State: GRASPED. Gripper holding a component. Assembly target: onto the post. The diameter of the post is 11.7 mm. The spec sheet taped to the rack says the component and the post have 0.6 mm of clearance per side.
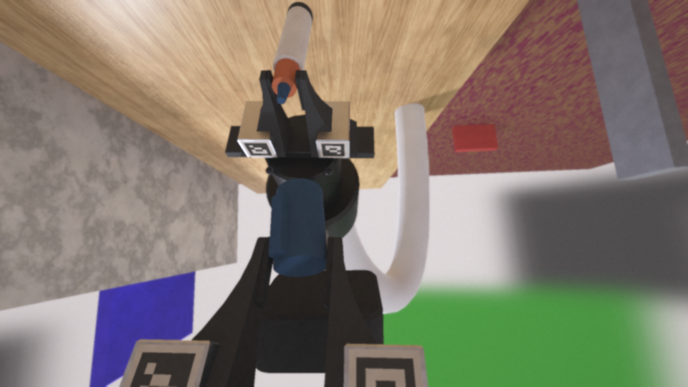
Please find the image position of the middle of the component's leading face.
(299, 192)
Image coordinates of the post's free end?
(281, 100)
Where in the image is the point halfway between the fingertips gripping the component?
(301, 239)
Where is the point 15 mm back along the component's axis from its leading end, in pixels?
(300, 228)
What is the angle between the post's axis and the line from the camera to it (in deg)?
41°
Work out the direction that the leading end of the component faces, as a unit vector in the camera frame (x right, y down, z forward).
[-0.11, -0.80, 0.59]
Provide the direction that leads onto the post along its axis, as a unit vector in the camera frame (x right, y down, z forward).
[0.02, -0.84, 0.54]
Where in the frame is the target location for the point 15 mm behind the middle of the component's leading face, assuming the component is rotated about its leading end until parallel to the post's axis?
(294, 229)
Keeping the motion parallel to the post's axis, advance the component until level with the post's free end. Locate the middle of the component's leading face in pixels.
(309, 117)
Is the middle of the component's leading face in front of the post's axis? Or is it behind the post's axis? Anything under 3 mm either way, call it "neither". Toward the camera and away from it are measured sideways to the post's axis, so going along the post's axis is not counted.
Behind
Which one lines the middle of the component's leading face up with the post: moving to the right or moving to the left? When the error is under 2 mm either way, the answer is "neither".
Left
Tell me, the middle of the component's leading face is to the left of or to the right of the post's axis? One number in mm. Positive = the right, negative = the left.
13.1
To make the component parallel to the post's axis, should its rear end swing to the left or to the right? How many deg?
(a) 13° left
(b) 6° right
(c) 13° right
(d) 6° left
d
